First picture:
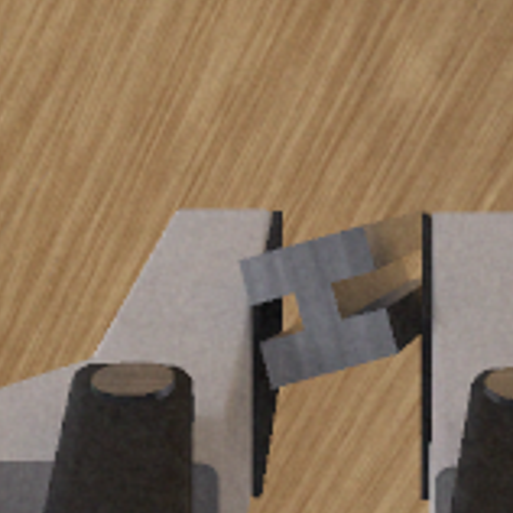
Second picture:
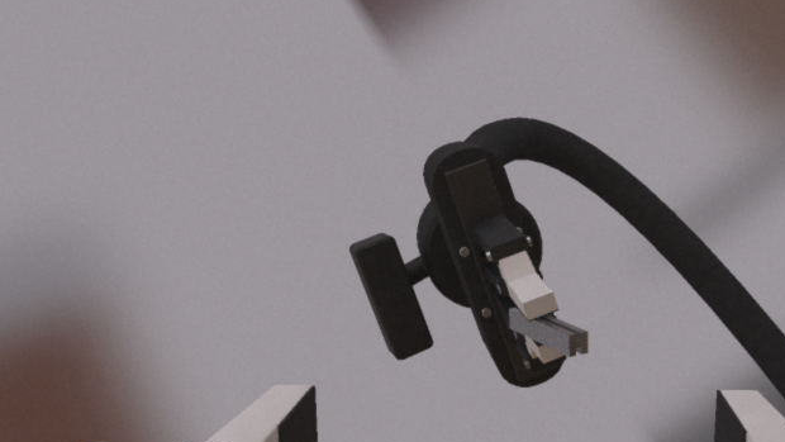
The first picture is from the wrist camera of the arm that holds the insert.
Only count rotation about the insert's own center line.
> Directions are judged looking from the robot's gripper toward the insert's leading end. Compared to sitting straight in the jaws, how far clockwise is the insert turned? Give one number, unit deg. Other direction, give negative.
-16

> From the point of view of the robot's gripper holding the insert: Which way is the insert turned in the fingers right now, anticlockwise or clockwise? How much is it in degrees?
Anticlockwise, 16°

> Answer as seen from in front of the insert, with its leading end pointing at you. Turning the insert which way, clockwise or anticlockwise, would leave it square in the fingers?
Anticlockwise

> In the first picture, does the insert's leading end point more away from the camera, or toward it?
Away

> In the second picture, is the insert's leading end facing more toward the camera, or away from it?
Toward
